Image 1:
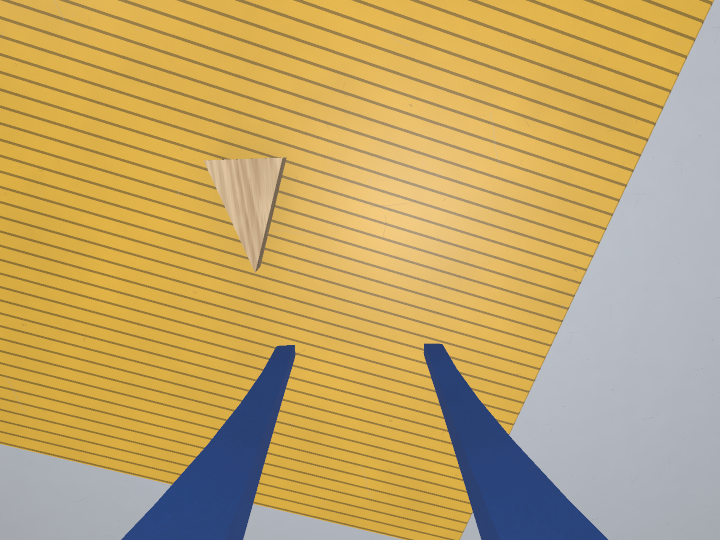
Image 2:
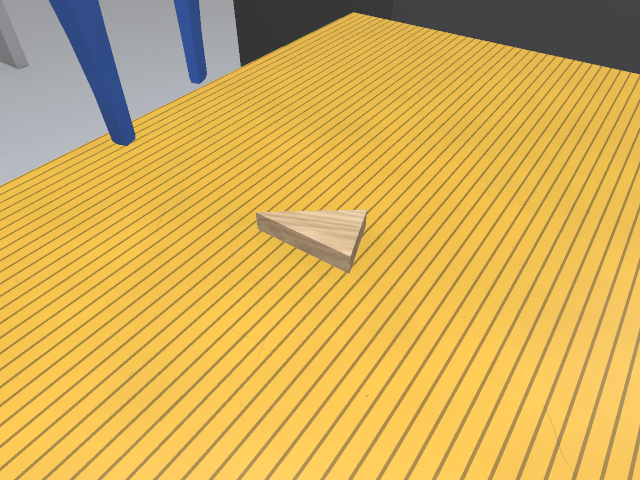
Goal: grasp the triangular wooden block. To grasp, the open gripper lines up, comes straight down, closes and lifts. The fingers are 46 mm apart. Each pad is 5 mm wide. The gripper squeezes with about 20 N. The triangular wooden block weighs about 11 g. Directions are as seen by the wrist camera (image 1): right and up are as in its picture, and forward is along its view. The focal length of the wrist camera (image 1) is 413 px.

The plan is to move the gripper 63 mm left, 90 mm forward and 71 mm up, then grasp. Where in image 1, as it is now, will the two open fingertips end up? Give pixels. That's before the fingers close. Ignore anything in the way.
(209, 196) and (289, 195)

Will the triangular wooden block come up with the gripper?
Yes.
